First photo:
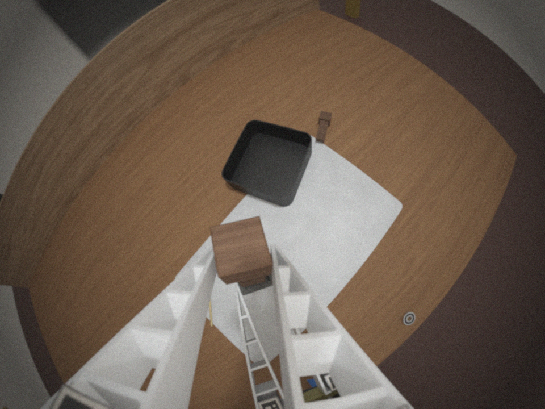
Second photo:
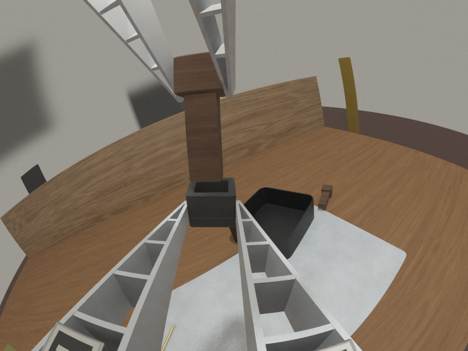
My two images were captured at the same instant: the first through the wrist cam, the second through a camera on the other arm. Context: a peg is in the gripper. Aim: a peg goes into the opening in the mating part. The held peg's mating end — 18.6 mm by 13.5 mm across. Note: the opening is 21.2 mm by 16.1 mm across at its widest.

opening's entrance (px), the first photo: (254, 275)
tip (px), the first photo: (251, 276)
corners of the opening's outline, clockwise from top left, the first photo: (238, 270), (263, 262), (270, 280), (245, 289)
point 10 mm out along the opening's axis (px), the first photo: (254, 274)
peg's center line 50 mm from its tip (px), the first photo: (244, 258)
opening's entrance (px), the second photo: (211, 186)
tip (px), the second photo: (207, 178)
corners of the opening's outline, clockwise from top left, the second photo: (196, 180), (228, 180), (228, 192), (193, 192)
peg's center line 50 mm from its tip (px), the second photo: (202, 97)
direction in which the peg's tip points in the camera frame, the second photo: [0.04, 0.96, 0.27]
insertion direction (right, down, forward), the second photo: [-0.01, 0.91, 0.42]
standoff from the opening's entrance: 5.4 mm
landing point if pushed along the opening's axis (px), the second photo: (207, 186)
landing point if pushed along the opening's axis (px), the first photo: (251, 276)
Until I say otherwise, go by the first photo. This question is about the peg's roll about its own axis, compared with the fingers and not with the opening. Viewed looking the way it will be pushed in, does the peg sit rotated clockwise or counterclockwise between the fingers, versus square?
counterclockwise
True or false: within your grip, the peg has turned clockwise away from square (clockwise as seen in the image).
False
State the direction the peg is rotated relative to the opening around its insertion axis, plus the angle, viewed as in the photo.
clockwise, 6.2°
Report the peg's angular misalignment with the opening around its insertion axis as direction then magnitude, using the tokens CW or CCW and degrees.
CW 6.2
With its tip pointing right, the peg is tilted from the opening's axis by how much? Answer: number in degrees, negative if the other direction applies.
5.7
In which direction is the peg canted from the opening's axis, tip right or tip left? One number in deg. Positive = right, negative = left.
5.7
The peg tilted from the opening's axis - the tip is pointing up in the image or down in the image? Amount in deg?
down, 8.0°
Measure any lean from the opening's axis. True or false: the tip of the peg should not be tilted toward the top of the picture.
False
